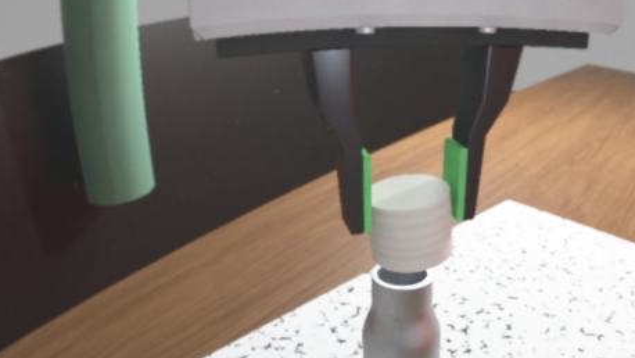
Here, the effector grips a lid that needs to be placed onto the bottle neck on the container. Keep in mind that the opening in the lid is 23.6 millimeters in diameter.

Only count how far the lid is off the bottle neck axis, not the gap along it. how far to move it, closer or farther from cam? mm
farther, 8.8 mm
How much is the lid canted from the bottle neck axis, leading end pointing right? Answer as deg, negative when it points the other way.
+6
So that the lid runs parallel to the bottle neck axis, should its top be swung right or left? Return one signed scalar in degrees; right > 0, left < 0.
+6
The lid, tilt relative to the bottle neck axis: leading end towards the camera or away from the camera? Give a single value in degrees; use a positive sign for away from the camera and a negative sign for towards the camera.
+3
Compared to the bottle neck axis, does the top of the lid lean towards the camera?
yes
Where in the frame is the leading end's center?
(412, 251)
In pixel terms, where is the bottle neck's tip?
(402, 273)
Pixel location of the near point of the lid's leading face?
(413, 272)
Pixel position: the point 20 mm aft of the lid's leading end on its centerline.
(406, 195)
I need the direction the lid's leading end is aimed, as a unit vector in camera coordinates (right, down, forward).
[0.09, 0.82, 0.56]
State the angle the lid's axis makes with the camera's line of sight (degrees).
60 degrees
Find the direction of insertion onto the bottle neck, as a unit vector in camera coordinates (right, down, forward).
[-0.02, 0.85, 0.52]
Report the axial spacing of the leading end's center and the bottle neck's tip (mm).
13.3 mm
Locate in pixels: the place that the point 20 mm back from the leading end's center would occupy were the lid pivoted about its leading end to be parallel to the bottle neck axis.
(414, 194)
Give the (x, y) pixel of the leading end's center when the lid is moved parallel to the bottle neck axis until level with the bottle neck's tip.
(412, 286)
